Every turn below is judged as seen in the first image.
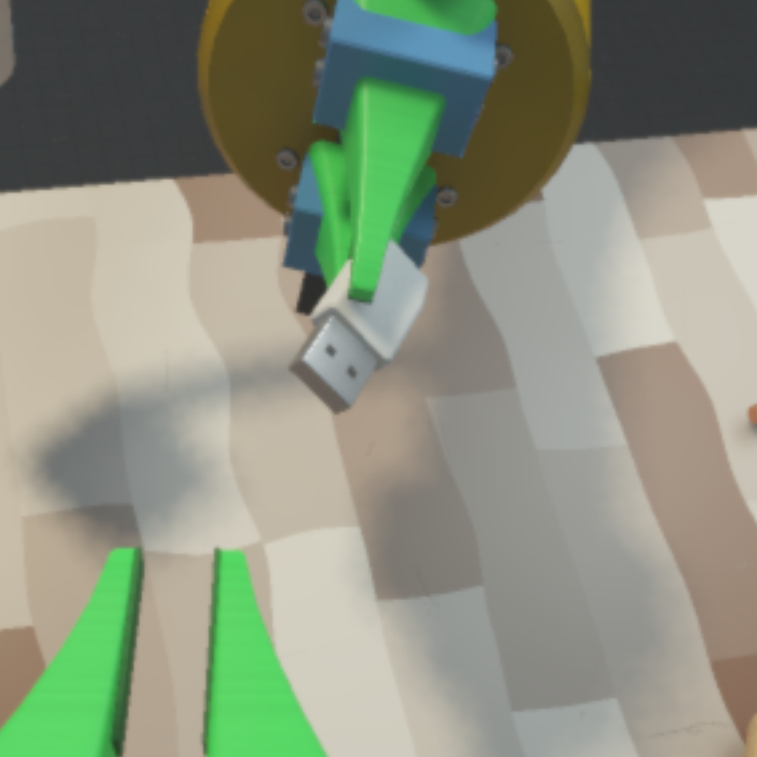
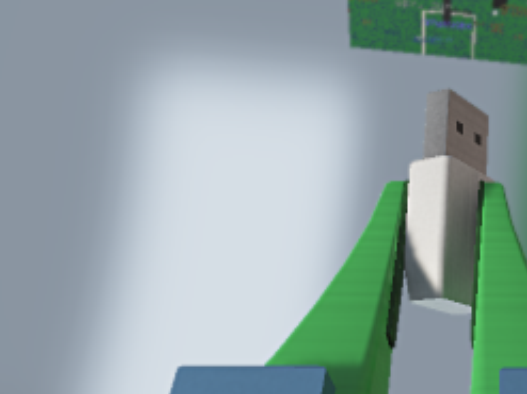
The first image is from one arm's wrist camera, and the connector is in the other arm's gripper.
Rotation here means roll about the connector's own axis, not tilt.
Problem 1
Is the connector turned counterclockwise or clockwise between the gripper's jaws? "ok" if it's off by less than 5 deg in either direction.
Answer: Clockwise

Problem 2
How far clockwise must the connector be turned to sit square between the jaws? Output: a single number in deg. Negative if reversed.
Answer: -29.1
